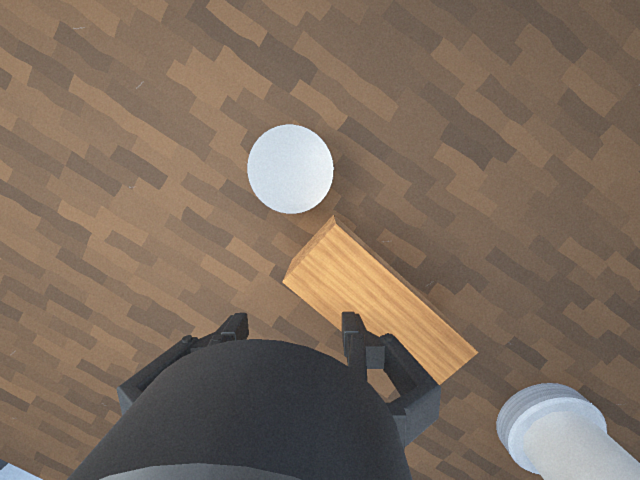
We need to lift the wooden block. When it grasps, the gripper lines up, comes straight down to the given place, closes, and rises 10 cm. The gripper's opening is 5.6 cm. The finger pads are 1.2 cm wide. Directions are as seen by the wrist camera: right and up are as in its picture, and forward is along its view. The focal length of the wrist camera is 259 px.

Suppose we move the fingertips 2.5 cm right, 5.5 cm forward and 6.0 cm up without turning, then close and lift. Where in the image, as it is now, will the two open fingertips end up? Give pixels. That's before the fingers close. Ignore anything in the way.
(298, 227) and (367, 226)

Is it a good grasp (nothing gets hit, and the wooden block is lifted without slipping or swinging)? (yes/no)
no

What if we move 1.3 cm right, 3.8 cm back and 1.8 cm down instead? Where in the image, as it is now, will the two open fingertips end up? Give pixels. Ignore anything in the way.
(253, 391) and (377, 391)

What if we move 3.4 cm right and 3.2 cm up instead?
(304, 270) and (398, 269)

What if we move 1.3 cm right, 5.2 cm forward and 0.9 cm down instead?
(283, 313) and (353, 313)

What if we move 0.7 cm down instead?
(248, 335) and (341, 334)
